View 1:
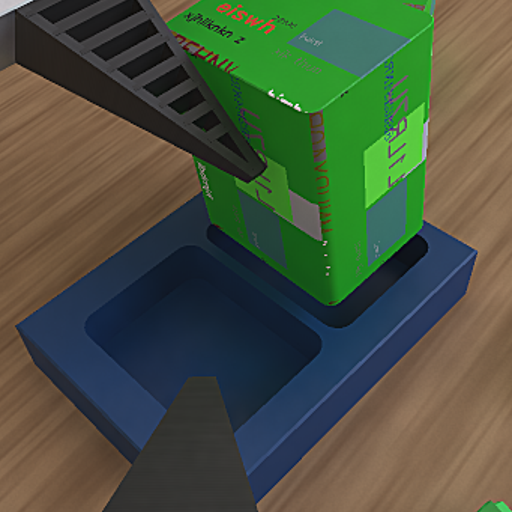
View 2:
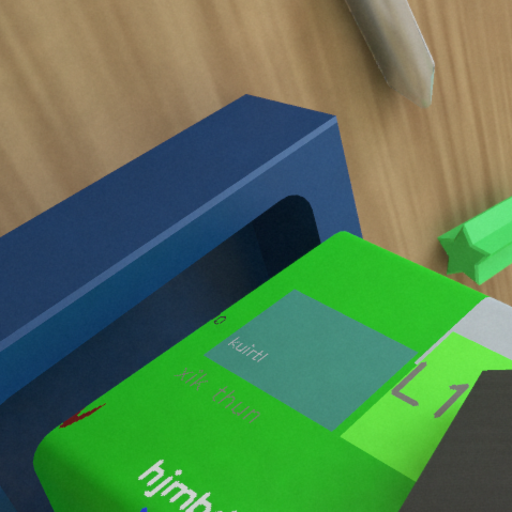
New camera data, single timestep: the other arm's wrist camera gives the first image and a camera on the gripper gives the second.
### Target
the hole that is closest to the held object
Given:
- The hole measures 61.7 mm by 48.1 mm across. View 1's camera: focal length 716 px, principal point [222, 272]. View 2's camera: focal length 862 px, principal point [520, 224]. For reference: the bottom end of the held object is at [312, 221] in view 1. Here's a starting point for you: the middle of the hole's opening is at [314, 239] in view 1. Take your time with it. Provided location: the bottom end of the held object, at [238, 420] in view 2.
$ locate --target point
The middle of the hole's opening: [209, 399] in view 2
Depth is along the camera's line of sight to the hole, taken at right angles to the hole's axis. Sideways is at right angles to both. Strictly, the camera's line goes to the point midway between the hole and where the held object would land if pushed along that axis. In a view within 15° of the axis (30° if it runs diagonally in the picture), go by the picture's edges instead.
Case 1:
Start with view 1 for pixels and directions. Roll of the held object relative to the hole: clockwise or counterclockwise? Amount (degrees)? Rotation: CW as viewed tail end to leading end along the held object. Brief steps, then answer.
Across its leading end, its midline runs from [264, 261] to [357, 183]
Matched to the hole, that would run from [266, 263] to [355, 182]
So it's rolled about 2° clockwise
Final answer: clockwise, 2°
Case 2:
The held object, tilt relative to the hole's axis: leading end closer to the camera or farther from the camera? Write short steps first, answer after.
If it were straight, the held object would be seen about 44° from end-on
It's seen about 42° from end-on
Its tail end leans 44 - 42 = 2° closer to the camera, so its leading end points farther from the camera
Final answer: farther
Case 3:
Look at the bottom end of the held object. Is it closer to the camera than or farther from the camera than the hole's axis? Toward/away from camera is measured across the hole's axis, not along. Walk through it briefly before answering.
View 1: leading end at [312, 221], hole at [314, 239]
View 2: leading end at [238, 420], hole at [209, 399]
Let g be the gap along the axis, d the offset away from view 1's camera, and s the offset to the right in view 1
s ≈ -0.8 mm
In view 1 it looks 5.6 mm out along the axis: 0.68 g + 0.74 d = 5.6
In view 2 it looks 5.5 mm out along the axis: 0.75 g - 0.64 d - 0.13 s = 5.5
Solving: g = 7.7 mm, d = 0.5 mm
Final answer: farther
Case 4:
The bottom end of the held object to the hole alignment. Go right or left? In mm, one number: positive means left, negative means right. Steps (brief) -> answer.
Leading end at [312, 221], hole at [314, 239]
Gap along the axis ≈ 7.7 mm
Pushed straight in, it lands at [311, 237]
Its miss has a component of 2.6 px left
Scale that way ≈ 3.03 px/mm
Offset = 2.6 / 3.03 = 0.9 mm
Final answer: -0.9
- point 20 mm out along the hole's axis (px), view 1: [315, 195]
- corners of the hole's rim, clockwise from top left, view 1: [198, 233], [294, 161], [436, 245], [339, 335]
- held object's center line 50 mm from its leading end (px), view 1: [297, 97]
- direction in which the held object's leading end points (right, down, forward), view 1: [0.18, 0.62, 0.77]
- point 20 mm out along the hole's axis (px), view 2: [300, 443]
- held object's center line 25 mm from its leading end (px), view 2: [357, 495]
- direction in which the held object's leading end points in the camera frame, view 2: [-0.83, -0.34, 0.44]
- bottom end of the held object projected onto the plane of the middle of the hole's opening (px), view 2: [204, 404]
